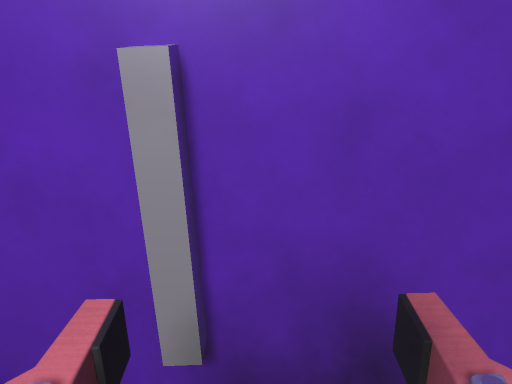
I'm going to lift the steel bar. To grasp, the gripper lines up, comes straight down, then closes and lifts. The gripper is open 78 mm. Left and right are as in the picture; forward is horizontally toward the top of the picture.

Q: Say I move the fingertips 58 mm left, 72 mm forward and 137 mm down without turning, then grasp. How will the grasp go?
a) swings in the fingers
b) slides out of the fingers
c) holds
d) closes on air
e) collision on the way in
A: a

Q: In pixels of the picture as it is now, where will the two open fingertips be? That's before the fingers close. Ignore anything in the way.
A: (75, 48) and (222, 45)

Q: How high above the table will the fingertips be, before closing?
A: 15 mm

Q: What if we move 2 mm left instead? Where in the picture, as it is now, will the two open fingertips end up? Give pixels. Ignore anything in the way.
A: (119, 327) and (387, 322)
